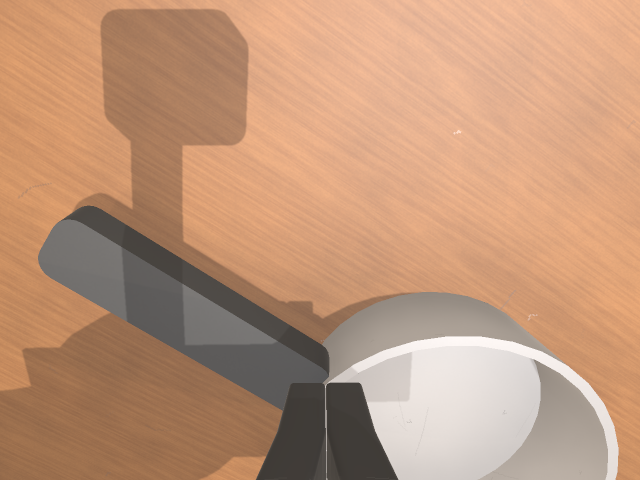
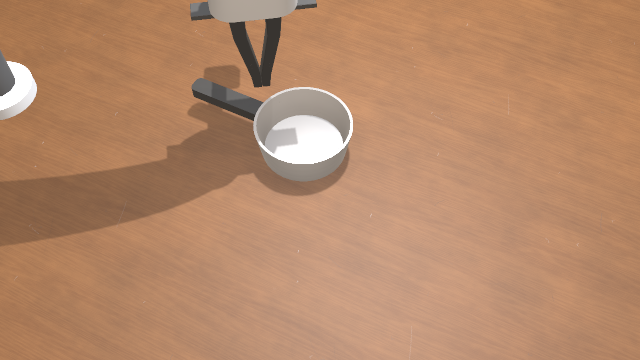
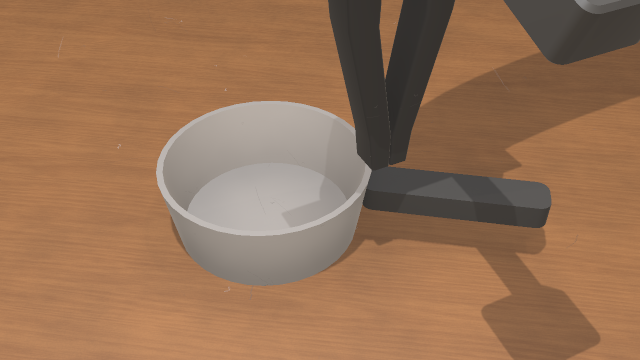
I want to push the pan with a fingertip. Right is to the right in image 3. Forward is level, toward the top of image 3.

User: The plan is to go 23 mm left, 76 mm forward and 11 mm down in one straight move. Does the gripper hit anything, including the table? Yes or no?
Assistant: No
